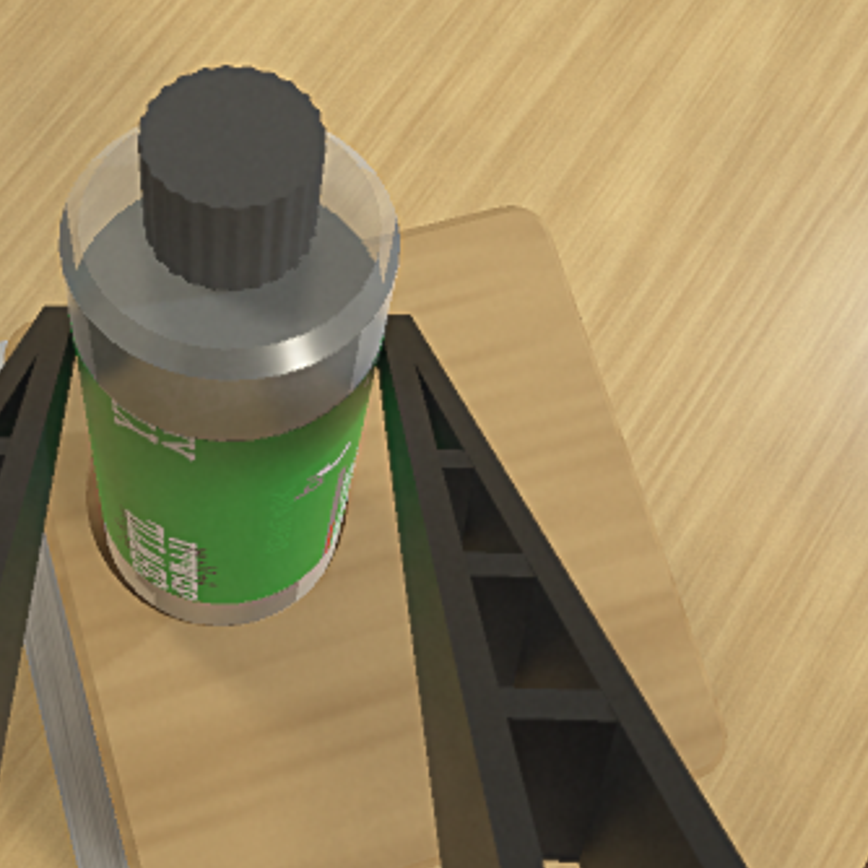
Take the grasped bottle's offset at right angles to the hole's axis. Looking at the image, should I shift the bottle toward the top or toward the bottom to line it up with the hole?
Shift it toward the top of the image.
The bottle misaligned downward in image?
Yes
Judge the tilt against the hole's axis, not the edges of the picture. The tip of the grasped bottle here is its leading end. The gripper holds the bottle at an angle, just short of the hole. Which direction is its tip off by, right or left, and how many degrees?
Right, 5 degrees
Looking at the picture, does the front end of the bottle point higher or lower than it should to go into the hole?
lower
